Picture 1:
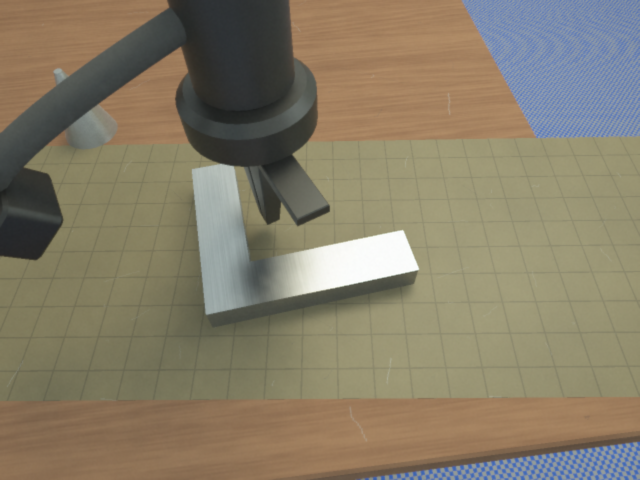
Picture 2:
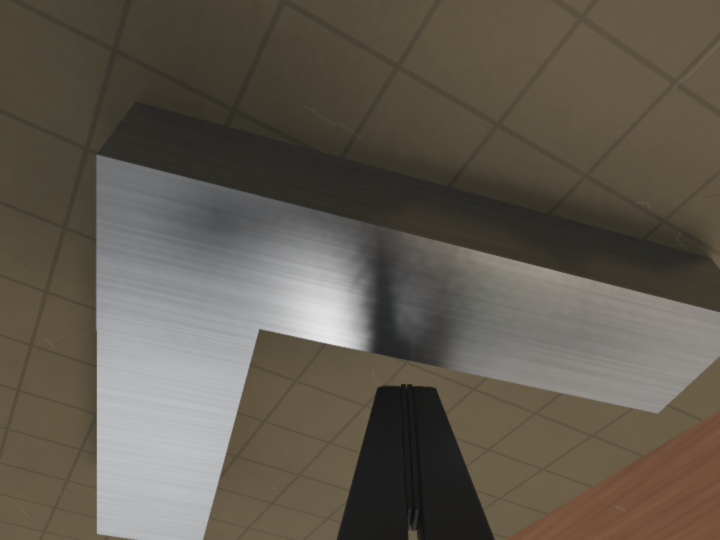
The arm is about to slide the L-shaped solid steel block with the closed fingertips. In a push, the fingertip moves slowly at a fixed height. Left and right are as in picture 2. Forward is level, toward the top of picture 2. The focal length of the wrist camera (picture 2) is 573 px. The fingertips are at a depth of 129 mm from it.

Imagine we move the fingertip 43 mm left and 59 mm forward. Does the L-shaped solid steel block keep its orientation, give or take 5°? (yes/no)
no

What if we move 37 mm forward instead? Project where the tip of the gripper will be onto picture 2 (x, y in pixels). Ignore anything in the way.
[415, 271]

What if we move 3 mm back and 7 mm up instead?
[406, 428]

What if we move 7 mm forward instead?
[407, 376]
